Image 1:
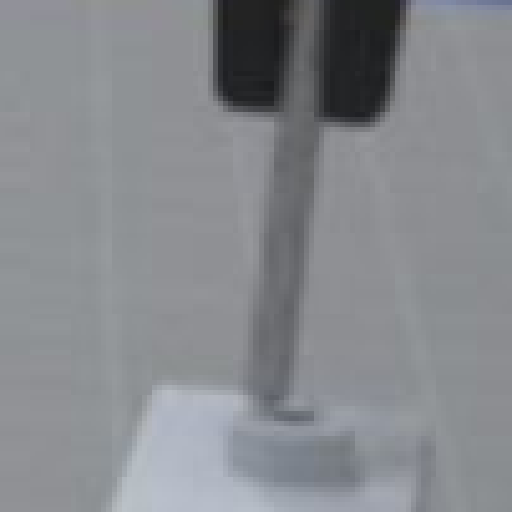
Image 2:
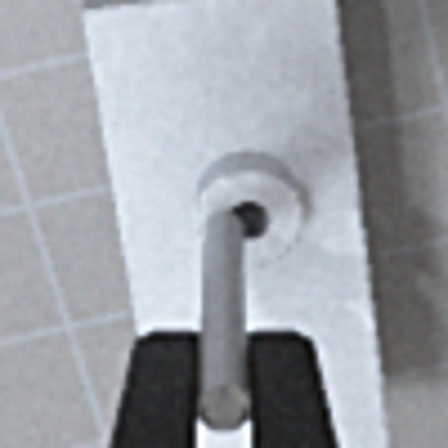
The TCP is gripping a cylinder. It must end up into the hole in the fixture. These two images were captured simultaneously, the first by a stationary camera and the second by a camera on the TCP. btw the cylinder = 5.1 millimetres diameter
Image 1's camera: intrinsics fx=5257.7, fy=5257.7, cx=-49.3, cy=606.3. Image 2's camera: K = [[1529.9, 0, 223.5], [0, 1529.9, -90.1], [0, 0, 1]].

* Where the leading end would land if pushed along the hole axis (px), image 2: (223, 222)
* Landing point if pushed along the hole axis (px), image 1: (264, 413)
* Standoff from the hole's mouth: 1.1 mm
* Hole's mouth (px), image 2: (248, 221)
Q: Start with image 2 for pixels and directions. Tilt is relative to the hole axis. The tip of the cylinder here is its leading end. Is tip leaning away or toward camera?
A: away
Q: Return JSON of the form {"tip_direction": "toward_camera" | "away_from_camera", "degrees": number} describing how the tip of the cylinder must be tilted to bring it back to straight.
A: {"tip_direction": "toward_camera", "degrees": 6.7}
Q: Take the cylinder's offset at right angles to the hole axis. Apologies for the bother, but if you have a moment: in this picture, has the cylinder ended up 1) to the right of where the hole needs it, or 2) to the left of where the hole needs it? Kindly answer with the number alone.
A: 2
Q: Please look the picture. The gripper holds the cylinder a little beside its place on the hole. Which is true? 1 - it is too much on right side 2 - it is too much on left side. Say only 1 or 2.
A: 2
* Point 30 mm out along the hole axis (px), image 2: (253, 356)
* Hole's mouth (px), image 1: (293, 416)
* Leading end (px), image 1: (265, 403)
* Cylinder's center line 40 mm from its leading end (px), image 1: (309, 35)
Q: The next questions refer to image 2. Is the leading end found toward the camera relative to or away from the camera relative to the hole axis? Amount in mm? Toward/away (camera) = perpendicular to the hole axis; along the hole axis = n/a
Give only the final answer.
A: Away, 0.1 mm
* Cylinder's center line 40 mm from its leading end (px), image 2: (224, 379)
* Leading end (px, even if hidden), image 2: (223, 226)
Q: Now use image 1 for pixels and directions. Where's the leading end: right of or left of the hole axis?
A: Left
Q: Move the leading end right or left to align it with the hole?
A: Right
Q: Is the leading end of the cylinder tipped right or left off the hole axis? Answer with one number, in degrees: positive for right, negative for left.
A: -1.3
